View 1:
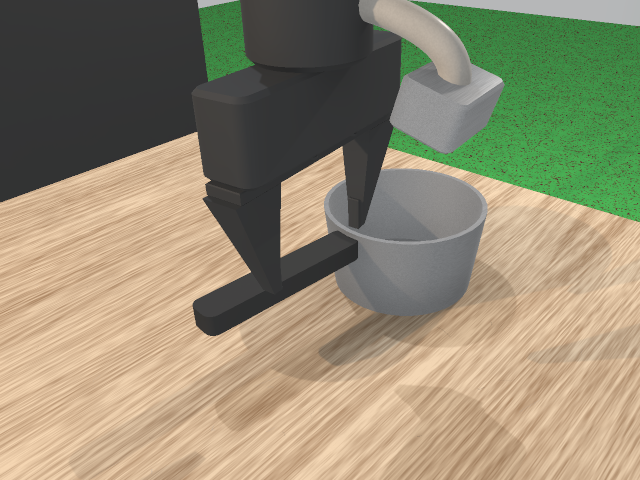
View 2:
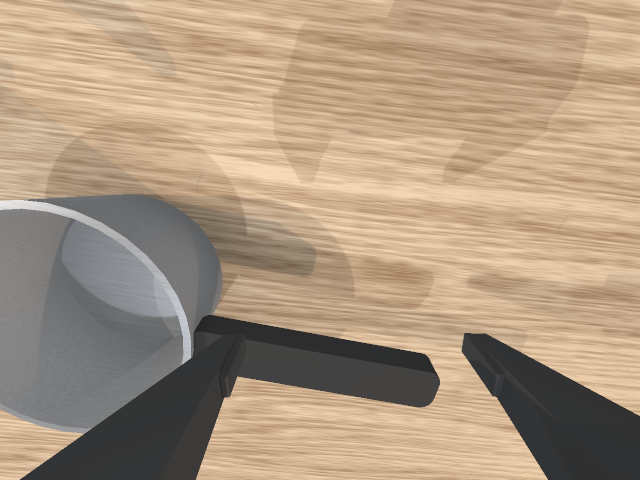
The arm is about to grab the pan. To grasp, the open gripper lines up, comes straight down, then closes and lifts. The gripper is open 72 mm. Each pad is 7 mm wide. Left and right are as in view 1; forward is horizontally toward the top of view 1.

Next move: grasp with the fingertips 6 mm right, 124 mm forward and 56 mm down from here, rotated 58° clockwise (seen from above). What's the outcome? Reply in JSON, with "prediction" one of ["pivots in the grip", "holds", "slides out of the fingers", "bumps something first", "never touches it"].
{"prediction": "holds"}
